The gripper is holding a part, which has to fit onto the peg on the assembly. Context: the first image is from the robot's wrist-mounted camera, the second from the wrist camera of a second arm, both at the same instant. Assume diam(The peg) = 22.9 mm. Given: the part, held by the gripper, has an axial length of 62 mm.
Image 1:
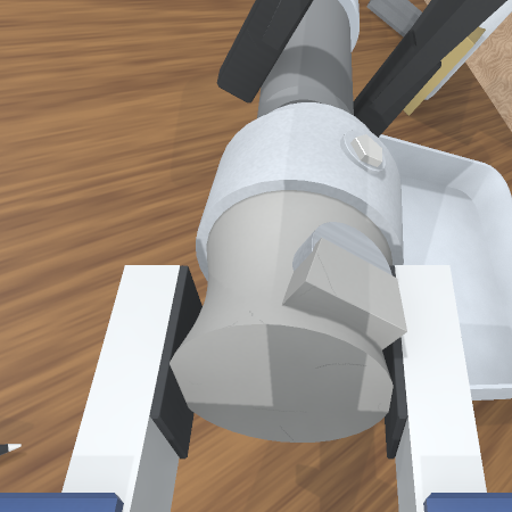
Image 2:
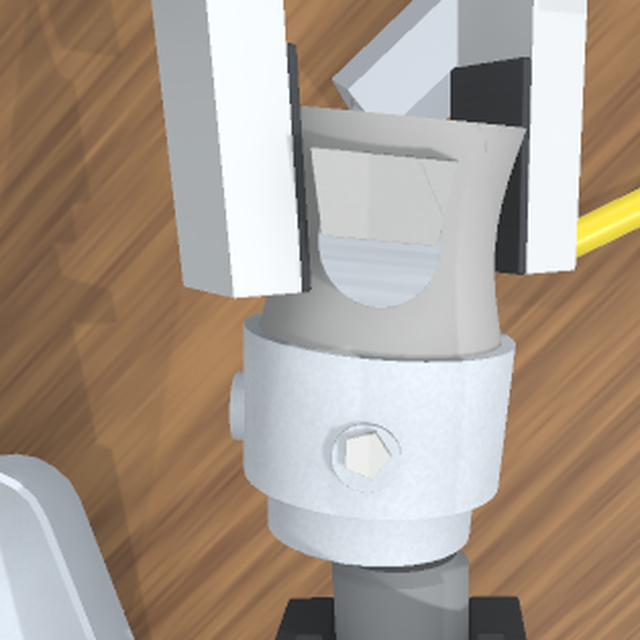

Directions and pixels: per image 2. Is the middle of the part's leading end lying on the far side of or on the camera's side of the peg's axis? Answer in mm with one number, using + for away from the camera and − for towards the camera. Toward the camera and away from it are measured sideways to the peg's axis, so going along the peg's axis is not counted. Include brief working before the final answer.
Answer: Image 2: leading end at (369, 526), peg at (400, 551)
Image 1: leading end at (312, 168), peg at (305, 136)
Let g be the gap along the axis, d the offset away from image 2's camera, and s the offset to the right in image 2
s ≈ -5.0 mm
In image 2 it looks 4.4 mm out along the axis: 0.93 g + 0.36 d + 0.01 s = 4.4
In image 1 it looks 7.3 mm out along the axis: 0.6 g + 0.72 d - 0.35 s = 7.3
Solving: g = 2.7 mm, d = 5.5 mm
So: 5.5

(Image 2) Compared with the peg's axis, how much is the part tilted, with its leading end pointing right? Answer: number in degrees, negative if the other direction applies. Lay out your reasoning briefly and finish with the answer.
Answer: Leading end at (369, 526)
50 mm back along its center line: (389, 210)
If it were straight, that would be at (355, 208)
The difference has a component of 32.9 px right
At about 6.76 px/mm, that's 32.9 / 6.76 = 4.9 mm
Its rear end leans asin(4.9 / 50) = 6° that way, so its leading end points left
So: -6

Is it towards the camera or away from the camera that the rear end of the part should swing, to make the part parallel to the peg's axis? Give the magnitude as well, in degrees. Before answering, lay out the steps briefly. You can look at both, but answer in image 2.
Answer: If it were straight, the part would be seen about 71° from end-on
It's seen about 68° from end-on
Its rear end leans 71 - 68 = 3° towards the camera, so its leading end points away from the camera
So: Away, 3 deg

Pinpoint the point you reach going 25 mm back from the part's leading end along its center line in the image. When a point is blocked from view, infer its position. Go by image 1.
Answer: (303, 239)

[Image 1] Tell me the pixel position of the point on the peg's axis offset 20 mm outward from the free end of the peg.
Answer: (302, 196)

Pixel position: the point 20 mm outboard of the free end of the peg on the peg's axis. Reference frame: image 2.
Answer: (396, 432)

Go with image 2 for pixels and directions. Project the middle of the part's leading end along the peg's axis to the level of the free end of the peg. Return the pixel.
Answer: (369, 541)

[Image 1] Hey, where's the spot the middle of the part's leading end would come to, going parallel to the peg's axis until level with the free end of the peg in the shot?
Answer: (313, 161)
